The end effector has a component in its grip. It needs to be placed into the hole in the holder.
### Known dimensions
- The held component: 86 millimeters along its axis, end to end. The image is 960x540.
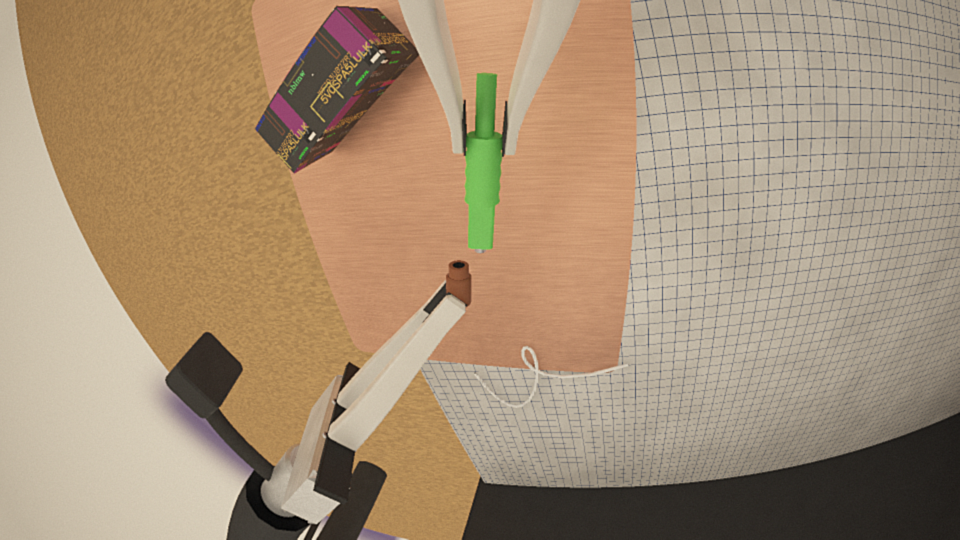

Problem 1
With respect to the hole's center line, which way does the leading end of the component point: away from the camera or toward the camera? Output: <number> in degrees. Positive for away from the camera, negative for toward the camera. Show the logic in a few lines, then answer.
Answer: If it were straight, the component would be seen about 62° from end-on
It's seen about 57° from end-on
Its back end leans 62 - 57 = 5° toward the camera, so its leading end points away from the camera
=> +5
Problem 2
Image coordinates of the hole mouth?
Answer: [458, 265]
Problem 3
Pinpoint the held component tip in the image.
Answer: [480, 250]
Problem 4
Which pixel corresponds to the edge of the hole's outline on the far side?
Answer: [458, 262]
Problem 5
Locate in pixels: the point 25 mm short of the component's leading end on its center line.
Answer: [481, 205]
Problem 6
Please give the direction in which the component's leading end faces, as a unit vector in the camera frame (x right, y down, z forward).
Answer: [-0.03, 0.81, 0.59]
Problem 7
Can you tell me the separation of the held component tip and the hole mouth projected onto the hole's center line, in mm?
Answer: 10.4 mm
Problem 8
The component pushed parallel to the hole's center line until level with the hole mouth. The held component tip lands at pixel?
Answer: [479, 268]
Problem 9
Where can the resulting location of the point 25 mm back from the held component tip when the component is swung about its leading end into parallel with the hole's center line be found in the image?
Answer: [481, 203]
